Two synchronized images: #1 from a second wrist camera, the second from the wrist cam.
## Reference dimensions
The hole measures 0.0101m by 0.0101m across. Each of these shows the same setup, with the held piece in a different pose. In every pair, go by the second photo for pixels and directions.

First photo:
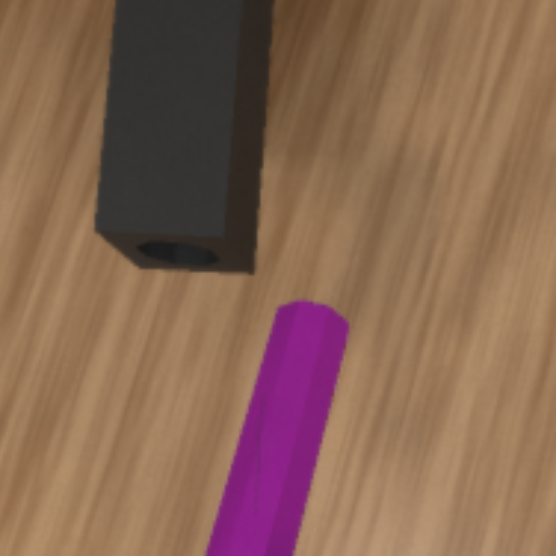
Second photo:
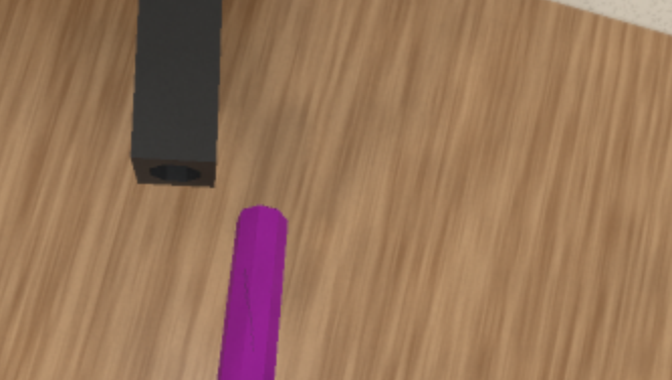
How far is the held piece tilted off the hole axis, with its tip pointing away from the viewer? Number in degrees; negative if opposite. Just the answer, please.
+21
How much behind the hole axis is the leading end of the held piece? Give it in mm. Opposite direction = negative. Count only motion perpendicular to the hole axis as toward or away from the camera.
+3.1
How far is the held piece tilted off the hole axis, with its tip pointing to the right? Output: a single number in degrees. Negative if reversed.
+5
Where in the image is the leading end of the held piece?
(262,219)
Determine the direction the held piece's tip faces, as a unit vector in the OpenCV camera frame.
[0.08, -0.88, 0.47]
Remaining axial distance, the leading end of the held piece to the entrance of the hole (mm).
7.7 mm

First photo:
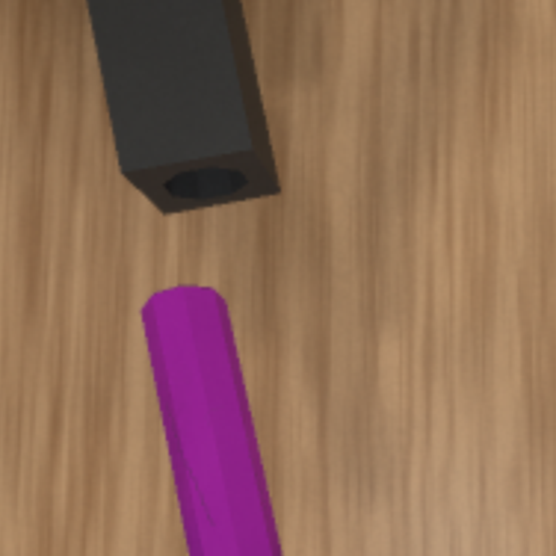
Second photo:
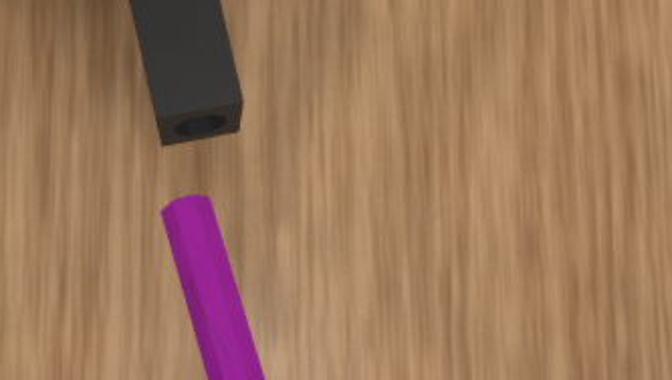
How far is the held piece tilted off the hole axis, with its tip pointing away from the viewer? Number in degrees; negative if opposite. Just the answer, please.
+10
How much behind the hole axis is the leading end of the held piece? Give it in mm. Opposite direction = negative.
+0.6
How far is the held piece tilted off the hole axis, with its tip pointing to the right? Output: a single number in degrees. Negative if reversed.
-4
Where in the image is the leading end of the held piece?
(186,206)
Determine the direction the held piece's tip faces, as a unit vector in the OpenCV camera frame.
[-0.29, -0.92, 0.25]
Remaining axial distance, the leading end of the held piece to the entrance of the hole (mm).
14.9 mm

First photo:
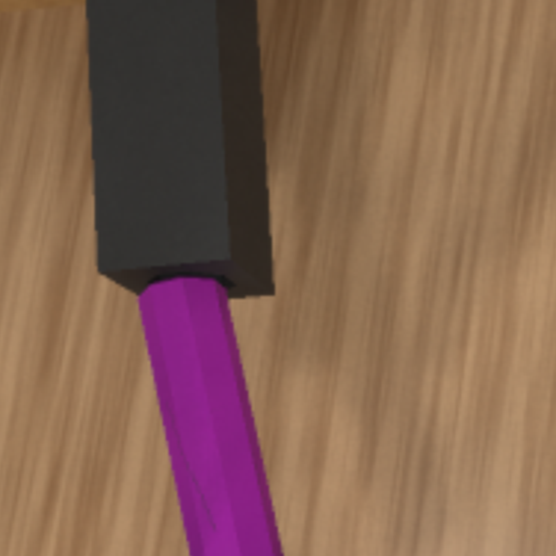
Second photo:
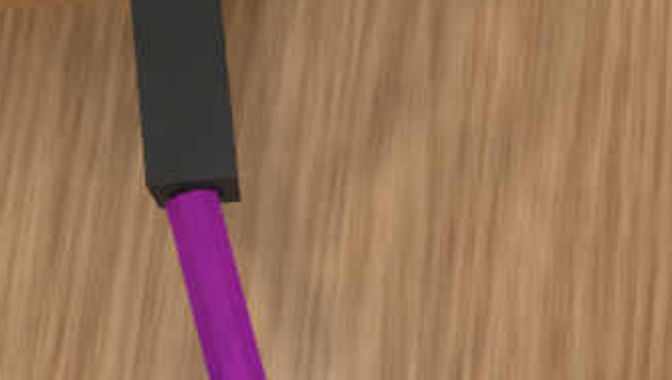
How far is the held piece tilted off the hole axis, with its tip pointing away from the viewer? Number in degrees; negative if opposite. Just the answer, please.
+2
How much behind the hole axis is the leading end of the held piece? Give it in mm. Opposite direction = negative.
-1.1
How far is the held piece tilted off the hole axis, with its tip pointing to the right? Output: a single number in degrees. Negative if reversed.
-9
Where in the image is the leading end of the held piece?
(191,198)
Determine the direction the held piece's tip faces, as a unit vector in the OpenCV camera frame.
[-0.26, -0.96, 0.14]
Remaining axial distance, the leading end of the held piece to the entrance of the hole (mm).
1.1 mm

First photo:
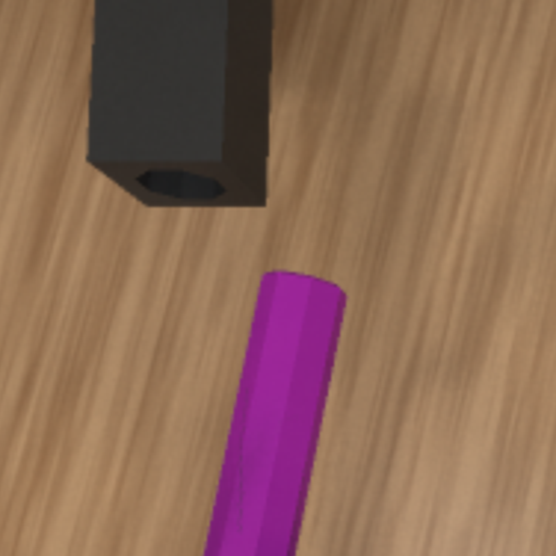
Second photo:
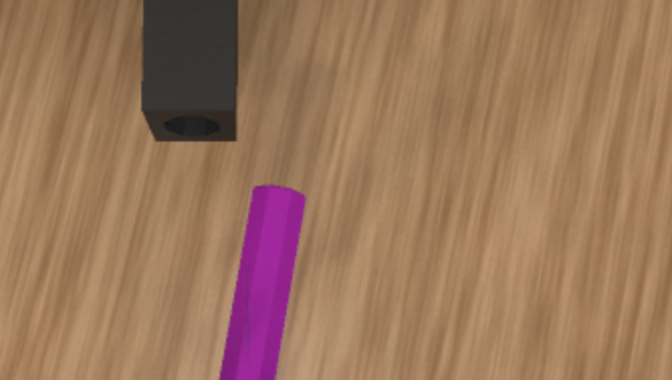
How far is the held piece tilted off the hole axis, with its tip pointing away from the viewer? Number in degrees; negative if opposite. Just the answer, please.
-1
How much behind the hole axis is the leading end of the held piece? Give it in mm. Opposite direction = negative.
-0.9
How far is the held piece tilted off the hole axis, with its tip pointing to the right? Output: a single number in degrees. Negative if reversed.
+10
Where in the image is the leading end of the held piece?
(279,192)
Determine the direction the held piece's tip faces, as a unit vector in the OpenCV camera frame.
[0.17, -0.98, 0.09]
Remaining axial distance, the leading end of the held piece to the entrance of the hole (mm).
12.7 mm

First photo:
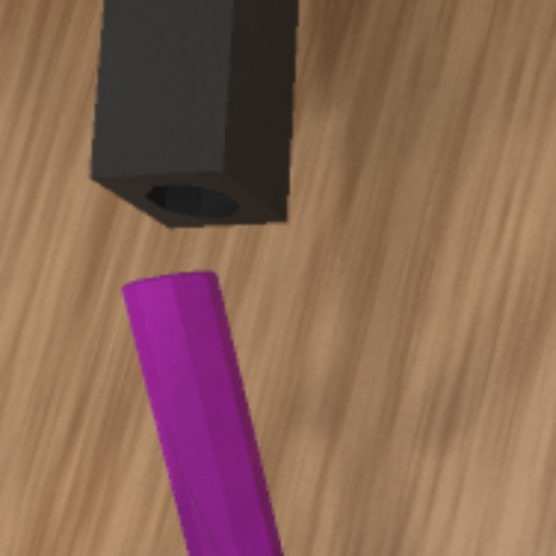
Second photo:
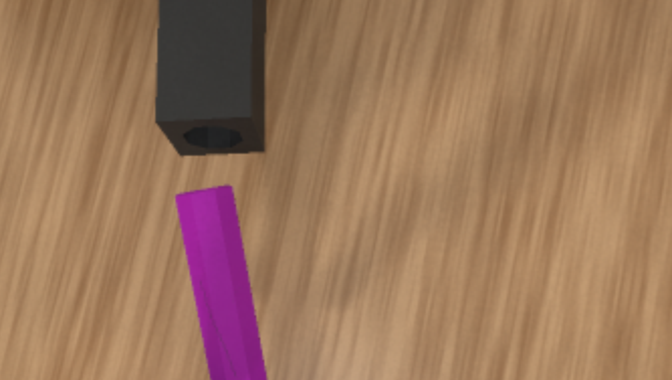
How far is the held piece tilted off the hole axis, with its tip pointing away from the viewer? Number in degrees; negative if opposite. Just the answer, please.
-17
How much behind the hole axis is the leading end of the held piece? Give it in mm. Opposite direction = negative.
-2.3
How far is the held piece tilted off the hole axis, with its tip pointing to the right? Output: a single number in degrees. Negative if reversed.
-12
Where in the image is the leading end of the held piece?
(203,189)
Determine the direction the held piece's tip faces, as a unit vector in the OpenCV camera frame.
[-0.17, -0.97, -0.16]
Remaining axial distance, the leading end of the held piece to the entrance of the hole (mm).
10.2 mm
